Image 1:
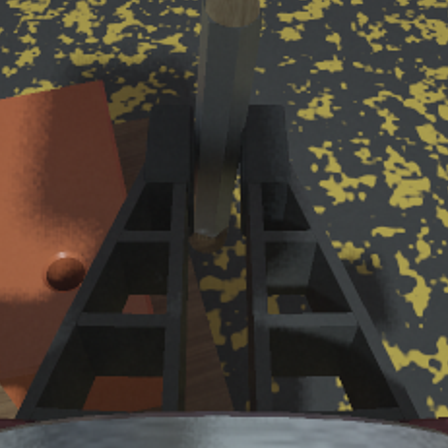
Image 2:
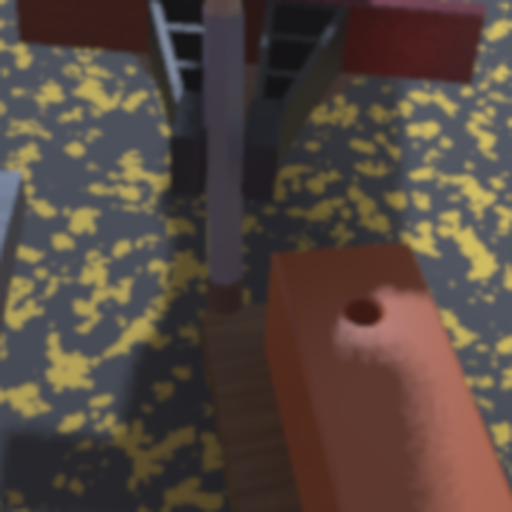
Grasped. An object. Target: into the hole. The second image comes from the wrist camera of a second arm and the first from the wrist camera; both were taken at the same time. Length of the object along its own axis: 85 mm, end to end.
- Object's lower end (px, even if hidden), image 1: [206, 237]
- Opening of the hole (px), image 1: [64, 271]
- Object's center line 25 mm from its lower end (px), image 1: [213, 179]
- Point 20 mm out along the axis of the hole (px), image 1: [46, 216]
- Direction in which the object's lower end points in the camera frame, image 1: [-0.06, 0.50, 0.86]
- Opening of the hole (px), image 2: [363, 310]
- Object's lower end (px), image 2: [225, 306]
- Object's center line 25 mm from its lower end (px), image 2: [224, 208]
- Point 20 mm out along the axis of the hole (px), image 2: [373, 244]
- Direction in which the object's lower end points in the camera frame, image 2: [-0.01, 0.88, 0.48]
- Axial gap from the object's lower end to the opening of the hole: 3.8 mm
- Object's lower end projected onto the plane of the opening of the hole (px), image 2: [224, 318]
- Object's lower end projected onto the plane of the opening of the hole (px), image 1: [207, 247]

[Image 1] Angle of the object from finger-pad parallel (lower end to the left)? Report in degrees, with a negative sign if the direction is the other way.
3

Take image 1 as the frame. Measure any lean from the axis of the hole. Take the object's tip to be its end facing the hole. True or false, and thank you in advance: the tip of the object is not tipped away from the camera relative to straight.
False

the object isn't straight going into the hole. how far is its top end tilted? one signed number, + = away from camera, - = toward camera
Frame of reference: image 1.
-10°

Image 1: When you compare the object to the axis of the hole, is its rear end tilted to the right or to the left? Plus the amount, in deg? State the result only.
1° right

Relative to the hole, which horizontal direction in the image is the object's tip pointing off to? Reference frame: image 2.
Right

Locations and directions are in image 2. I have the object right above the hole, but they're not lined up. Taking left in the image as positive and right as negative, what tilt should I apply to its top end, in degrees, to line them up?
-4°
